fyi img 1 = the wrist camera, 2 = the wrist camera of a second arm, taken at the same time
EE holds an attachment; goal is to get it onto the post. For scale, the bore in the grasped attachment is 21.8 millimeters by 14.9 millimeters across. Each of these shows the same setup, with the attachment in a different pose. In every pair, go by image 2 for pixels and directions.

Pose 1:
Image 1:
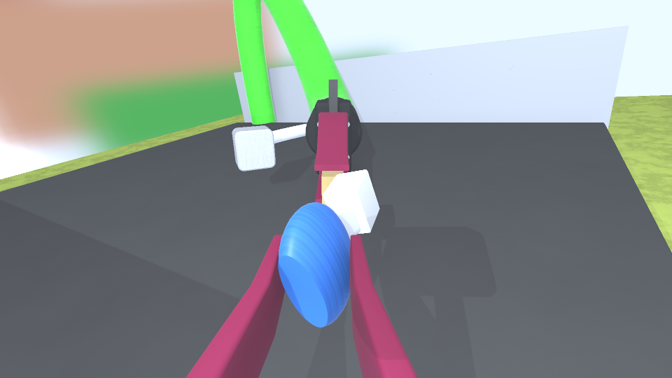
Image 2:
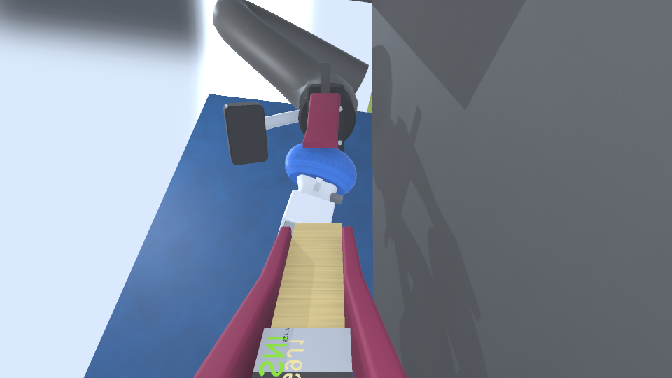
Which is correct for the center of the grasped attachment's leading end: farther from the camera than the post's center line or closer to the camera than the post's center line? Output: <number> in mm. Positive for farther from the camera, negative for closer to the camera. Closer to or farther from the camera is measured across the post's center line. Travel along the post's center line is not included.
15.9
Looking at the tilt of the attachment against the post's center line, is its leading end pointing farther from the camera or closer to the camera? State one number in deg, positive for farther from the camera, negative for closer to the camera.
20
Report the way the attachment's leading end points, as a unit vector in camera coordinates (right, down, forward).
[-0.15, 0.67, -0.73]
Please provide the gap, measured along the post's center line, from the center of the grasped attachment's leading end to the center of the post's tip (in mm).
24.9 mm

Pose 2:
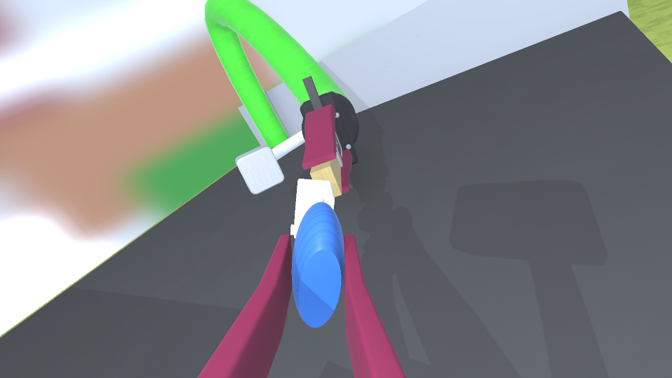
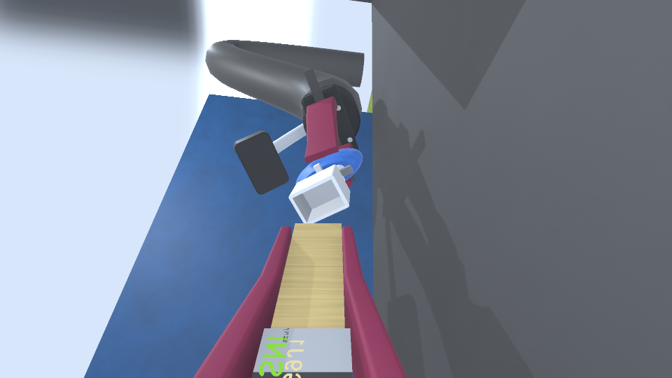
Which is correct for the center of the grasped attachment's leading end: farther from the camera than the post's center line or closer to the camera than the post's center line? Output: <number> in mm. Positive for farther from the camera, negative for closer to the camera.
-7.1
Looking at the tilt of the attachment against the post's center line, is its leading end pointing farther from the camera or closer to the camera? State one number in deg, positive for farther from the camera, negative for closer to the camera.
-4
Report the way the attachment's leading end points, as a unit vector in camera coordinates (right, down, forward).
[-0.07, 0.32, -0.95]
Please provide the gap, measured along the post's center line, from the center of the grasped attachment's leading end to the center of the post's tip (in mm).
20.4 mm

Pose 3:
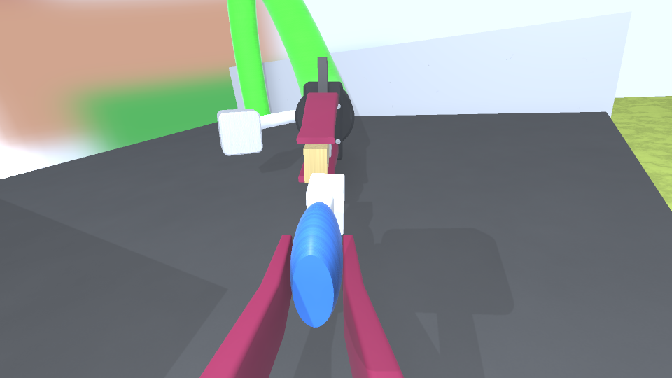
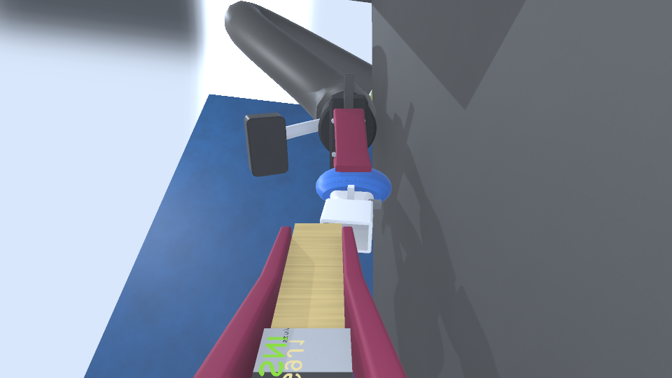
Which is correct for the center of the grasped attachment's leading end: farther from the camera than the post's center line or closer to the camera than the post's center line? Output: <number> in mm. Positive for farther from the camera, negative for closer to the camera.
7.2
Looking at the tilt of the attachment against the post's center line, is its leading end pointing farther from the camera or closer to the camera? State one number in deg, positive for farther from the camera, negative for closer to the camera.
3
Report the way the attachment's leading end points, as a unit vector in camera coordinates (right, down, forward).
[-0.11, 0.44, -0.89]
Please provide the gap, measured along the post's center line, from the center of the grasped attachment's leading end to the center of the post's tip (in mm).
11.6 mm

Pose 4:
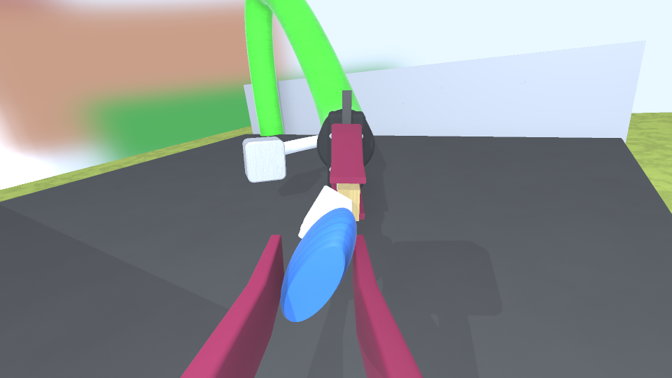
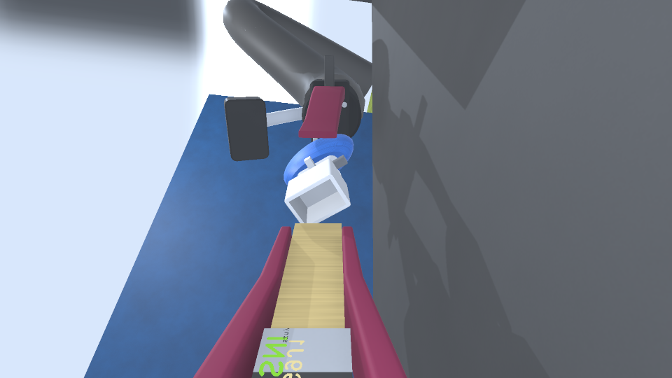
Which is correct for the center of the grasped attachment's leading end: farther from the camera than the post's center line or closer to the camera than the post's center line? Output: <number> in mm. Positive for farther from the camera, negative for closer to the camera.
-11.7
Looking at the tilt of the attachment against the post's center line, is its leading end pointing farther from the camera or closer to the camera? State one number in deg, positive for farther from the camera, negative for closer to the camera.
1
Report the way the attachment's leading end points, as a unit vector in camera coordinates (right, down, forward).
[0.05, 0.42, -0.91]
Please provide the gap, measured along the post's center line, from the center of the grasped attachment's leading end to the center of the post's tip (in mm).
9.3 mm
